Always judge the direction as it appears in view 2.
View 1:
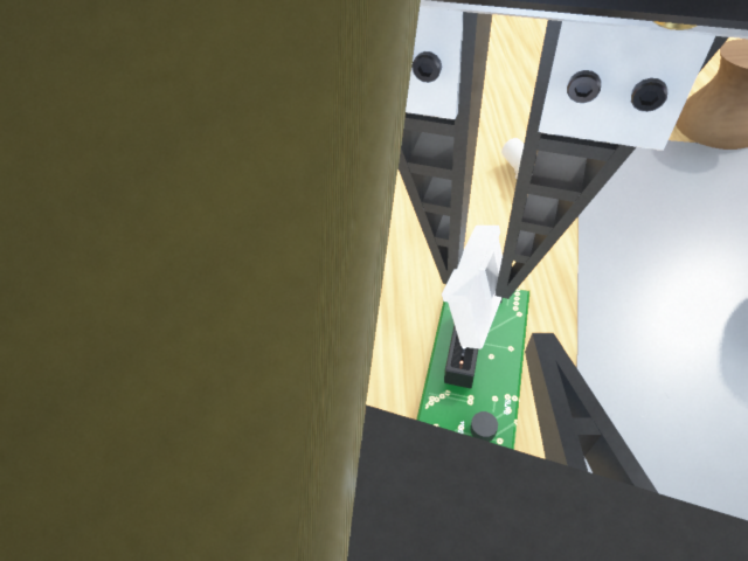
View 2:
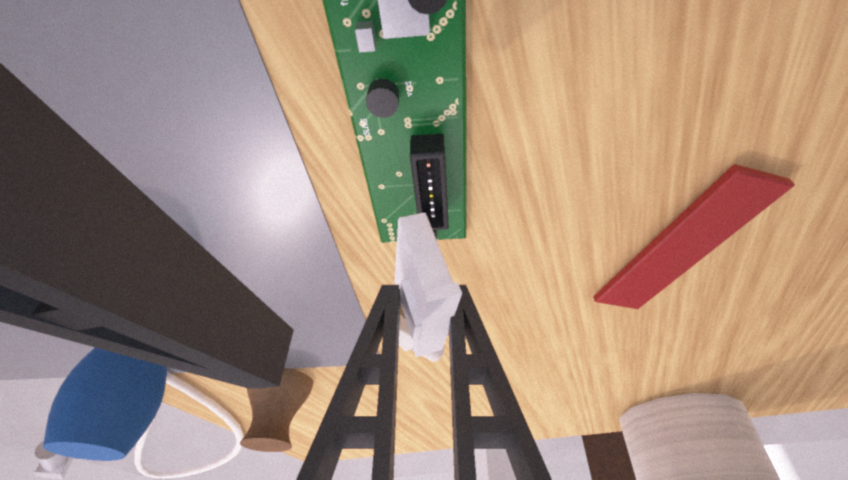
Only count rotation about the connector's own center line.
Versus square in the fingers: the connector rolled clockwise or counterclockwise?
Clockwise
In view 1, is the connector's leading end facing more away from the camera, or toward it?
Away
